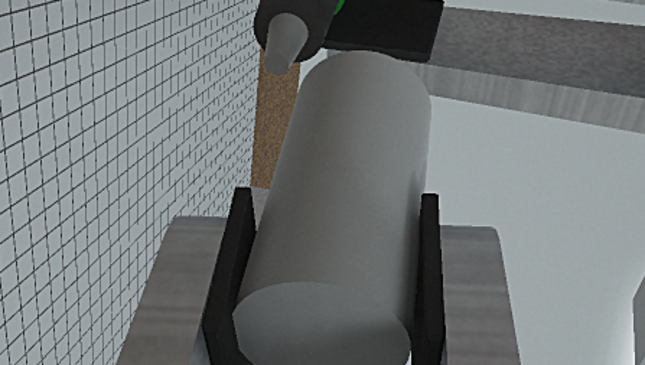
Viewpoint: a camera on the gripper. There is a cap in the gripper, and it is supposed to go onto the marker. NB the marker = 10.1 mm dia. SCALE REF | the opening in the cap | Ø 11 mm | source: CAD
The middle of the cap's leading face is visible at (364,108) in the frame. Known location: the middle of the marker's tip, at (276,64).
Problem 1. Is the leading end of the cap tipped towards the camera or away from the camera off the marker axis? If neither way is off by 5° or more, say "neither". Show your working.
If it were straight, the cap would be seen about 37° from end-on
It's seen about 36° from end-on
Its tail end leans 37 - 36 = 1° towards the camera, so its leading end points away from the camera
Final answer: neither
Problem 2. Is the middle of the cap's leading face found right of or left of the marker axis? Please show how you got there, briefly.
Leading end at (364,108), marker at (276,64)
Gap along the axis ≈ 11.1 mm
Pushed straight on, it lands at (376,49)
Its miss has a component of 92.1 px right
Scale that way ≈ 8.58 px/mm
Offset = 92.1 / 8.58 = 10.7 mm
Final answer: Right
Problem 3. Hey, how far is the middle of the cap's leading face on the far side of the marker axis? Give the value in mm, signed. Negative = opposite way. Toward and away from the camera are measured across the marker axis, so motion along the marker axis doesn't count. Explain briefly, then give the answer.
Leading end at (364,108), marker at (276,64)
Gap along the axis ≈ 11.1 mm
Pushed straight on, it lands at (376,49)
Its miss has a component of 44.8 px towards the camera
Scale that way ≈ 7.3 px/mm
Offset = 44.8 / 7.3 = 6.1 mm
Final answer: -6.1
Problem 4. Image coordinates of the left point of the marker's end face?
(264,60)
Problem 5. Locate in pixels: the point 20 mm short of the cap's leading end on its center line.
(337,246)
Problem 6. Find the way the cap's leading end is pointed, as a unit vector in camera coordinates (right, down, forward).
[0.14, -0.75, 0.65]
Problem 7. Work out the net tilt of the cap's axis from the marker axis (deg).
1
